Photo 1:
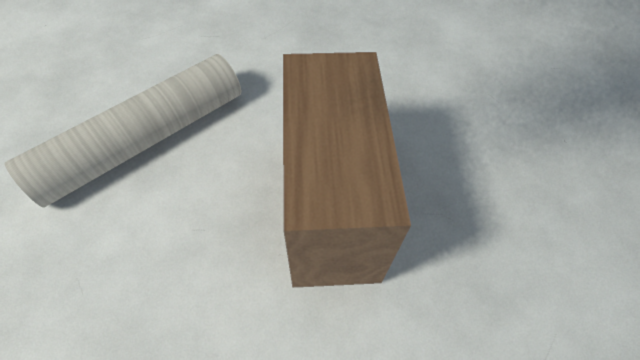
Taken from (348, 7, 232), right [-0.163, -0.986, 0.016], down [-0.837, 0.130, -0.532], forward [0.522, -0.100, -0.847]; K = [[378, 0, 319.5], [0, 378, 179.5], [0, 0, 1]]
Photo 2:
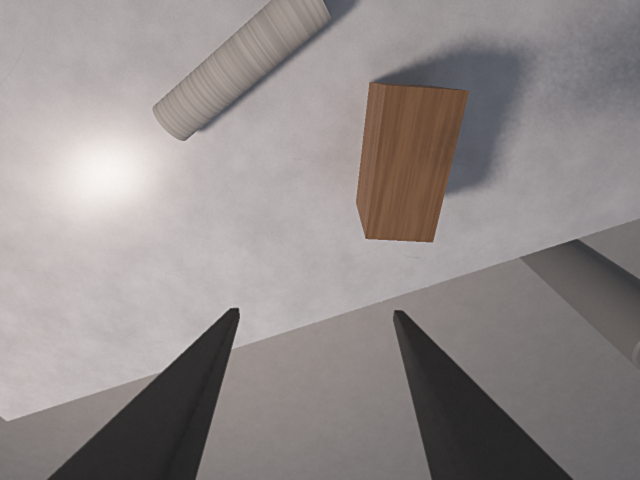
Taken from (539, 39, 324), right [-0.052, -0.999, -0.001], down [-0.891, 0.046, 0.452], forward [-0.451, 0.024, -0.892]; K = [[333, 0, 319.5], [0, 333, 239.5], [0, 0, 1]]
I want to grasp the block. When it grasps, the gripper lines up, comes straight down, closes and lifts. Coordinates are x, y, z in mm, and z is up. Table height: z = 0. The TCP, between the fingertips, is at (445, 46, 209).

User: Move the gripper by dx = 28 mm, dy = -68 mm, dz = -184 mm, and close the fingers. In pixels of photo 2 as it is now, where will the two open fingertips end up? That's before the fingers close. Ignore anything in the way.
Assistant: (356, 149) and (431, 150)

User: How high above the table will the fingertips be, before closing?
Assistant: 25 mm

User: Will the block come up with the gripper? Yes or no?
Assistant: Yes
